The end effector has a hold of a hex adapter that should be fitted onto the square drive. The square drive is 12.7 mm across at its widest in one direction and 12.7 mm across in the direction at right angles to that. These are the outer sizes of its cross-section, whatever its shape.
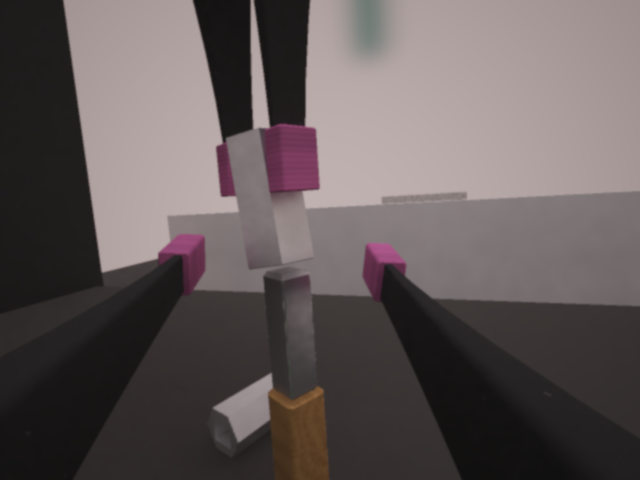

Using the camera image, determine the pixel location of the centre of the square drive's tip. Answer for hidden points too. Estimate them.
(285, 270)
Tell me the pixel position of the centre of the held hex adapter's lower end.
(281, 262)
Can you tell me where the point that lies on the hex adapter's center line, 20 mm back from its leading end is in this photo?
(272, 208)
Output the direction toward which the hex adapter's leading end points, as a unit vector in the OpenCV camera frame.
[0.17, 0.99, 0.01]
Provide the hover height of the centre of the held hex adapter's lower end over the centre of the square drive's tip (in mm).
2.6
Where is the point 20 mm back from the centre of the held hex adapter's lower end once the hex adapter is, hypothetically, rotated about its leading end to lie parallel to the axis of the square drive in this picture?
(277, 207)
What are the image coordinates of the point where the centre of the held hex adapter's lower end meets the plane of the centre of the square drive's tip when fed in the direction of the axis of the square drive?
(281, 269)
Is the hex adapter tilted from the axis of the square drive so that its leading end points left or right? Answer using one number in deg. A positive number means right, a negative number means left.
5.2
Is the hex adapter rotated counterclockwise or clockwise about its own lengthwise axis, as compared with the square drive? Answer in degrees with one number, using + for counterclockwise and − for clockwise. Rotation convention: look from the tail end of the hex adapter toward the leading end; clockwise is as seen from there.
27.4
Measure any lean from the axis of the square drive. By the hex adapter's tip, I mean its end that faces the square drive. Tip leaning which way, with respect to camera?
Toward the camera.
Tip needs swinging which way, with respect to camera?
Away from the camera.
